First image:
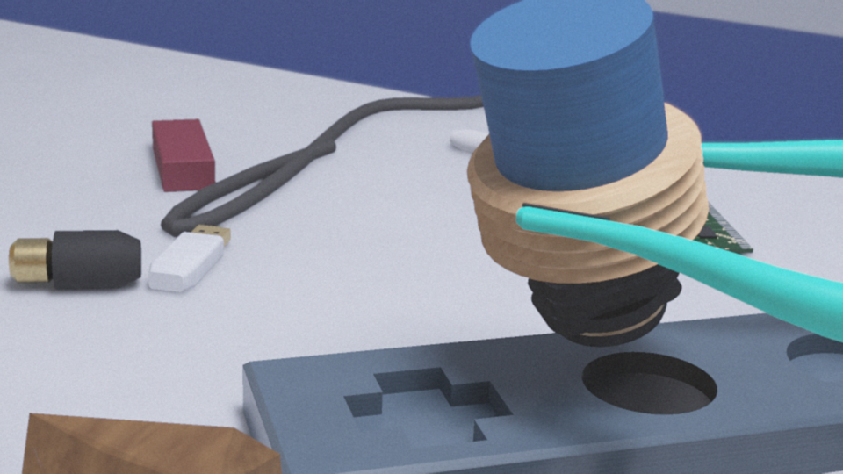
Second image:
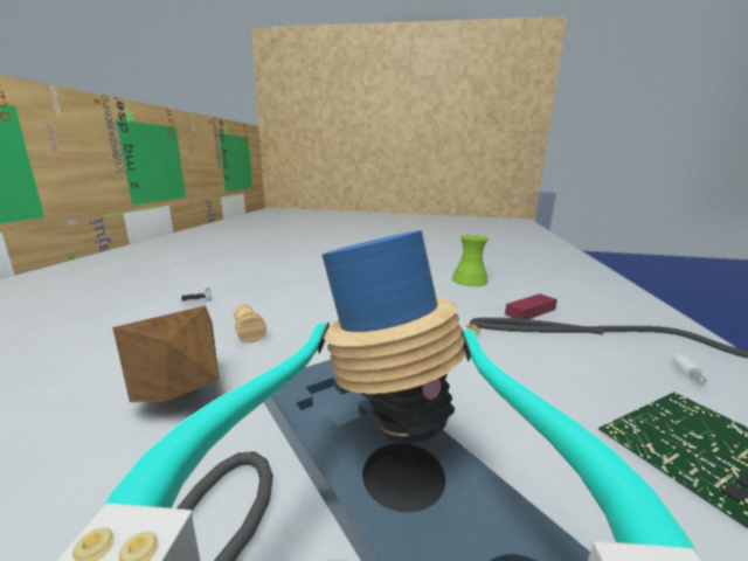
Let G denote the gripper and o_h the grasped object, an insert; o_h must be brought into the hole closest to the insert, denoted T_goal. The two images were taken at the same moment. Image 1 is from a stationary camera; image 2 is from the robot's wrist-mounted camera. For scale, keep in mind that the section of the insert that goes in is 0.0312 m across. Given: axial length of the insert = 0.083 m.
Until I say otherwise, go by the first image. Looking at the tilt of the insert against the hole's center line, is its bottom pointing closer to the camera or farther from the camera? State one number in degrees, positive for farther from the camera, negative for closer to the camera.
13
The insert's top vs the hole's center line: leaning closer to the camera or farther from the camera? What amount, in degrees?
Closer, 13°
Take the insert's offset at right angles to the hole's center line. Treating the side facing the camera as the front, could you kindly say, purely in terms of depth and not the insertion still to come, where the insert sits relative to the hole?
Behind it
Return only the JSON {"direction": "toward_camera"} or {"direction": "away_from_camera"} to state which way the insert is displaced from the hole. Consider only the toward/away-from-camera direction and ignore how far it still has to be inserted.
{"direction": "away_from_camera"}
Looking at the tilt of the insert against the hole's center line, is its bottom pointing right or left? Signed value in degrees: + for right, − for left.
12
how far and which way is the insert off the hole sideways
12 mm left
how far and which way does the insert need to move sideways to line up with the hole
12 mm right
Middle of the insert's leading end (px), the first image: x=608, y=312
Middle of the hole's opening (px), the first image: x=649, y=381
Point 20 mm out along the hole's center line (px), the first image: x=656, y=312
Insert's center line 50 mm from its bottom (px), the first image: x=581, y=150
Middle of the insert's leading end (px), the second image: x=414, y=423
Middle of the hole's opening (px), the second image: x=403, y=474
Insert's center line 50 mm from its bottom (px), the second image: x=389, y=317
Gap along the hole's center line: 16 mm
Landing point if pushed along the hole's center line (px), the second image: x=413, y=450
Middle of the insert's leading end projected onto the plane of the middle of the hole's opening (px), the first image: x=603, y=364
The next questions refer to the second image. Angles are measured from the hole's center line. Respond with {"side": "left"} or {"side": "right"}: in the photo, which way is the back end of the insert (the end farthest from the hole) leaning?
{"side": "left"}
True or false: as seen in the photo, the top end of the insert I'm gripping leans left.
True
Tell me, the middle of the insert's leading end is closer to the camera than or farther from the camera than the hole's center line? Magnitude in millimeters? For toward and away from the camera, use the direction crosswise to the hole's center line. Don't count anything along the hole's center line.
Farther, 14 mm
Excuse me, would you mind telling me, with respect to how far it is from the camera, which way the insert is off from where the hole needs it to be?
Too far from the camera
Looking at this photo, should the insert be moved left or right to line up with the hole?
It should be moved left.
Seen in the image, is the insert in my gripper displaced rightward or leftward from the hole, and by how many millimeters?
Rightward, 3 mm
